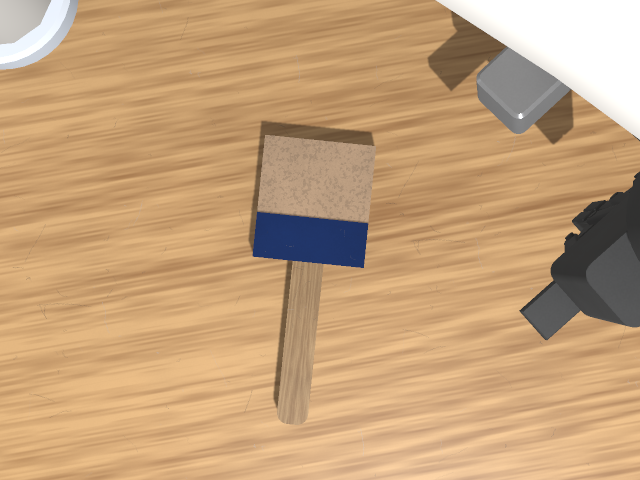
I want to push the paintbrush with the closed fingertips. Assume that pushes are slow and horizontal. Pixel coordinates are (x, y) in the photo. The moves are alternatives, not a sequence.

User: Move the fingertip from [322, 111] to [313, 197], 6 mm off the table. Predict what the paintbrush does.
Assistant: It slides along with almost no turn.

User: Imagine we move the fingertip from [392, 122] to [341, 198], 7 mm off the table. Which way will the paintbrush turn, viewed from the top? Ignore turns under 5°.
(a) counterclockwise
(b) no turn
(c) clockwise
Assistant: b
